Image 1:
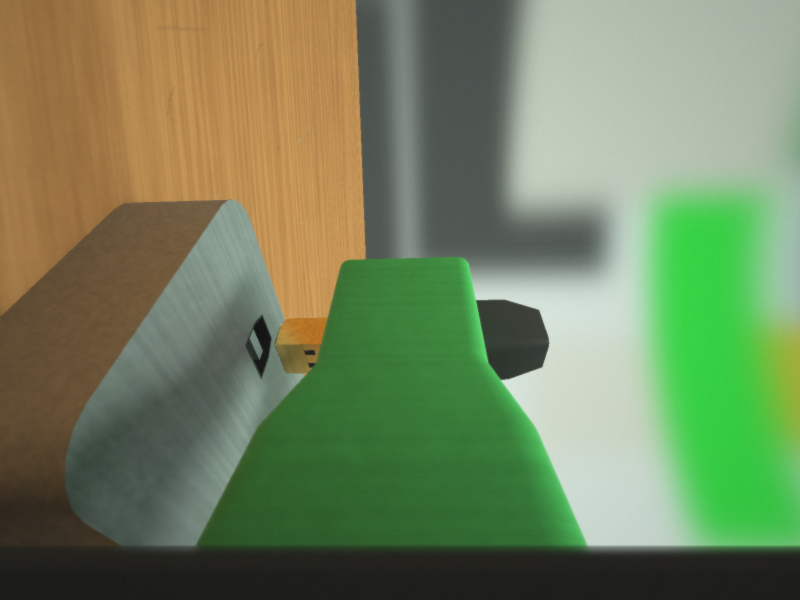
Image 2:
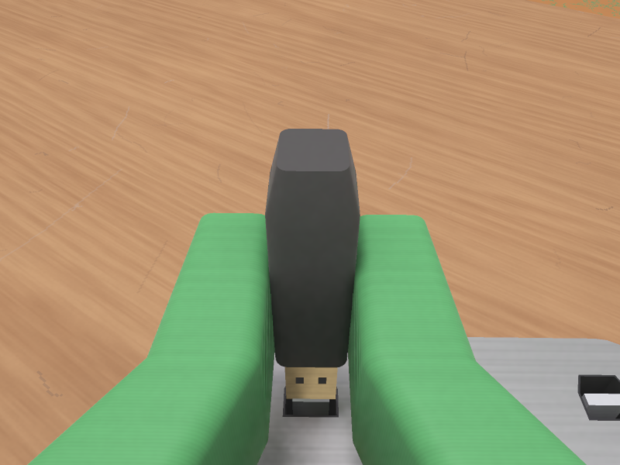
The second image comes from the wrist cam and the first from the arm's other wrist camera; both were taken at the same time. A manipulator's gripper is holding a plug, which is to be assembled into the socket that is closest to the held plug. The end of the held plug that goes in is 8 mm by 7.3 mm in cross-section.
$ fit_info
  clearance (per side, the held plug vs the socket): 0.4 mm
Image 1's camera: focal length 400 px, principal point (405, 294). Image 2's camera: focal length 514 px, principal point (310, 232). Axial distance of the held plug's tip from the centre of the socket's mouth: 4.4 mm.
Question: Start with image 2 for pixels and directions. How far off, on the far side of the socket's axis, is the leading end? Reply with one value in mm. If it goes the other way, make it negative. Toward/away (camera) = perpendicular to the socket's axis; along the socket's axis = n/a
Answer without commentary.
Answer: 0.0
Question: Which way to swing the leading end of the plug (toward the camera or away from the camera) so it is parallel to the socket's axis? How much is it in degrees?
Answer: 0°
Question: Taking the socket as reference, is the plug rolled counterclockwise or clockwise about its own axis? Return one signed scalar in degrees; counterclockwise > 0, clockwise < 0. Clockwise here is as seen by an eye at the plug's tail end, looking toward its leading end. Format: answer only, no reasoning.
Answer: 0
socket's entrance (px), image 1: (260, 344)
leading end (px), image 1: (284, 343)
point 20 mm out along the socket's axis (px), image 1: (370, 342)
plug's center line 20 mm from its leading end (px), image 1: (394, 341)
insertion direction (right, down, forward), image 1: [-1.00, 0.02, 0.03]
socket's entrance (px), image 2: (310, 393)
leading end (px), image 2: (311, 379)
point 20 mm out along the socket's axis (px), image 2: (311, 322)
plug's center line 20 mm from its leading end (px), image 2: (311, 303)
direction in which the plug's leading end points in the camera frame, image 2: [0.00, 0.74, 0.67]
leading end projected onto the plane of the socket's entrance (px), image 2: (310, 393)
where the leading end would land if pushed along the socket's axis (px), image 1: (260, 344)
